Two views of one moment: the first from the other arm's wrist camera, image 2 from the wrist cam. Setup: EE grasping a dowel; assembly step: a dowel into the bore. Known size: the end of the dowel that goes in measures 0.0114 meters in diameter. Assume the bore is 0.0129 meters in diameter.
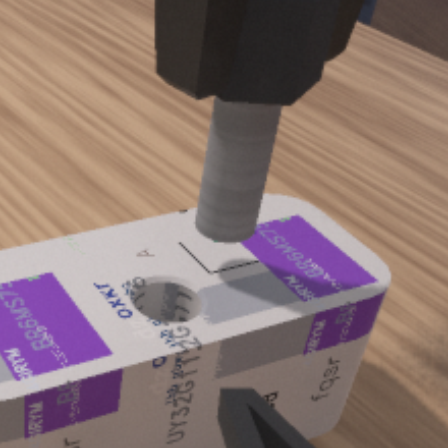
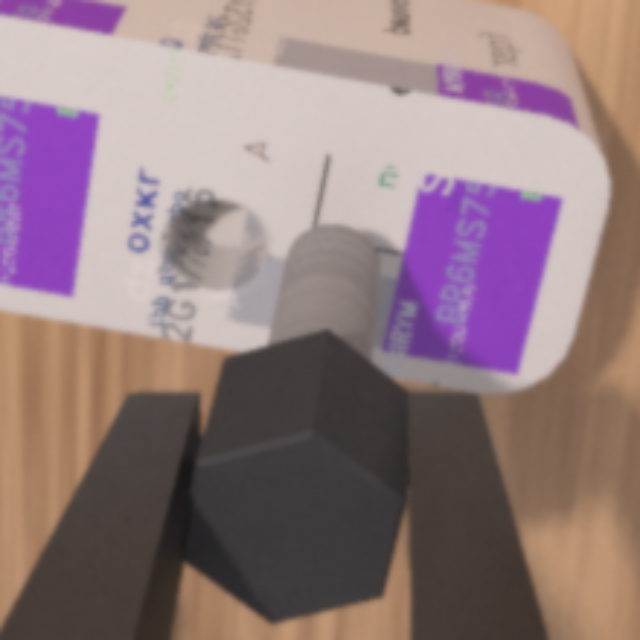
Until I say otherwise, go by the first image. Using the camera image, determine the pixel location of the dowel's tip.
[225, 225]
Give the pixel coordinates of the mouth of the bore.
[168, 298]
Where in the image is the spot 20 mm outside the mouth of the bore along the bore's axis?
[183, 204]
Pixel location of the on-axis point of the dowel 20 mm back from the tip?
[243, 128]
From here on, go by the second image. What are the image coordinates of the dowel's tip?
[333, 266]
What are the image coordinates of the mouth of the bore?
[216, 249]
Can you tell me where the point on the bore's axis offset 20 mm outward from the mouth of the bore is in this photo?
[194, 338]
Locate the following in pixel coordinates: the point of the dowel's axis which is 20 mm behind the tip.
[317, 365]
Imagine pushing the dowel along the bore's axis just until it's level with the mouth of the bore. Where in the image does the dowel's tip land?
[336, 228]
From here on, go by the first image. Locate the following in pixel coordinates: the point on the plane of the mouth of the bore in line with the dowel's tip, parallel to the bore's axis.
[217, 265]
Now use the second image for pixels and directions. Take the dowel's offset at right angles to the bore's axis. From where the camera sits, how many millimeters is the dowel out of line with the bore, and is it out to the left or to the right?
14.6 mm, to the right
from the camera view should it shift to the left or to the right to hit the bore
to the left
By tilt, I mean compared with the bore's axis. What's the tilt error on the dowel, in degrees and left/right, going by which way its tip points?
2° right
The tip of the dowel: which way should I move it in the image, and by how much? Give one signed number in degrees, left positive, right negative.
2°
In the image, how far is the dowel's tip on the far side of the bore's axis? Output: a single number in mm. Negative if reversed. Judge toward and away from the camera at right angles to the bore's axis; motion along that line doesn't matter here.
-5.6
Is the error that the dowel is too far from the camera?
No
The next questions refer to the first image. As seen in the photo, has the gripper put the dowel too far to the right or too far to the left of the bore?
It has put it too far to the right.
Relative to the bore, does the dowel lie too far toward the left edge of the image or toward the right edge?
It lies too far toward the right edge.
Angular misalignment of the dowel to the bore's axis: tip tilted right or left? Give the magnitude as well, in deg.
1 degree right
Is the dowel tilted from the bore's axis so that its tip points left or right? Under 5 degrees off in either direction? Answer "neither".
neither
